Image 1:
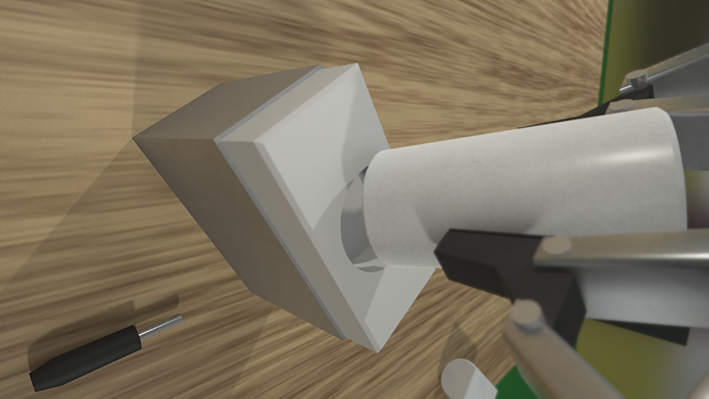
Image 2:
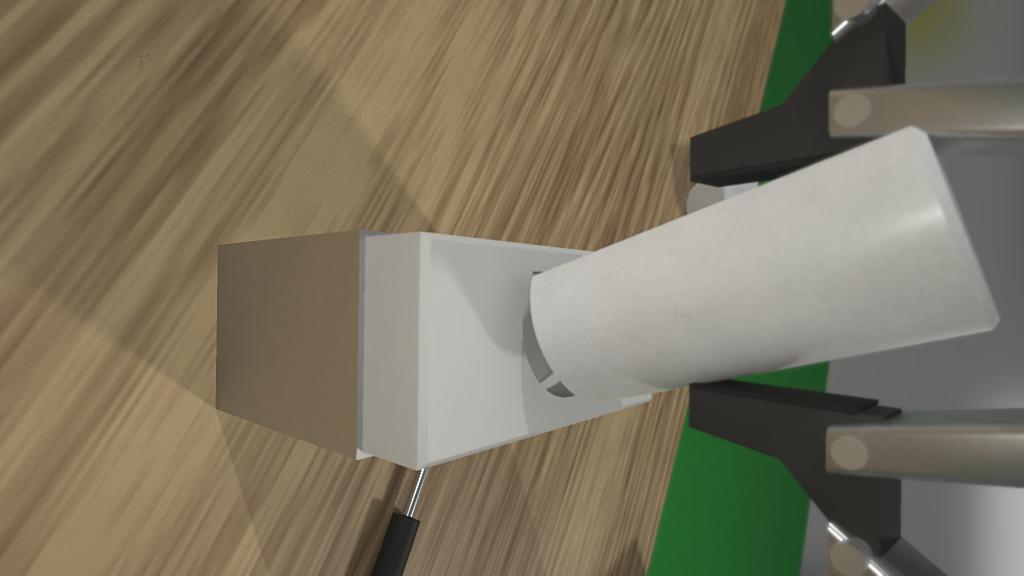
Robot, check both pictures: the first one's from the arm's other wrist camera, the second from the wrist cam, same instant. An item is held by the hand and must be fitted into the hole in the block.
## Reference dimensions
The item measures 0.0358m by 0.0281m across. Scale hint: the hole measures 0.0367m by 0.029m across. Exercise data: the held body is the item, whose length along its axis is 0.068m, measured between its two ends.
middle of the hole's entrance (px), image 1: (380, 217)
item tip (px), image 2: (580, 322)
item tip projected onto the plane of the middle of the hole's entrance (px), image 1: (374, 206)
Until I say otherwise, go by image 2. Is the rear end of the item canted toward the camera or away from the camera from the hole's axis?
toward
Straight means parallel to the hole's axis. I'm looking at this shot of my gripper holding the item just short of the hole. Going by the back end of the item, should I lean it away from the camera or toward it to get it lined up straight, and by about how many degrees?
Away from the camera, 1.6°
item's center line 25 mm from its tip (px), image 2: (684, 290)
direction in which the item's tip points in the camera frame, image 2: [-0.72, 0.28, 0.64]
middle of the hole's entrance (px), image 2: (571, 318)
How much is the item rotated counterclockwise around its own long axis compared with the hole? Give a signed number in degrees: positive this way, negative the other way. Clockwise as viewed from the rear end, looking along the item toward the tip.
+1.2
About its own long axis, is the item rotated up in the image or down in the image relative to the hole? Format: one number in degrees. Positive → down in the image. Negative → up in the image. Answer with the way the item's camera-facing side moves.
+1.2
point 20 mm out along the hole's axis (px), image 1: (433, 227)
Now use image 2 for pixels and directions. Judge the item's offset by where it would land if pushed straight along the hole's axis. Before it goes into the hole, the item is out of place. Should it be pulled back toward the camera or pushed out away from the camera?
Pushed out
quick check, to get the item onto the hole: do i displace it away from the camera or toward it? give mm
away from the camera, 5.0 mm
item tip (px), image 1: (388, 208)
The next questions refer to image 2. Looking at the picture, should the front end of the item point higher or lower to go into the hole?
higher
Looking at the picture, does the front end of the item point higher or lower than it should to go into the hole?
lower
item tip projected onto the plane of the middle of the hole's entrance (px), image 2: (559, 321)
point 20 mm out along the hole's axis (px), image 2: (650, 322)
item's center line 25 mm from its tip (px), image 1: (470, 202)
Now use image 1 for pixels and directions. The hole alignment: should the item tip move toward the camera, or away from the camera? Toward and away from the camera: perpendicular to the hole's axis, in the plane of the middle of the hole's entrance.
away
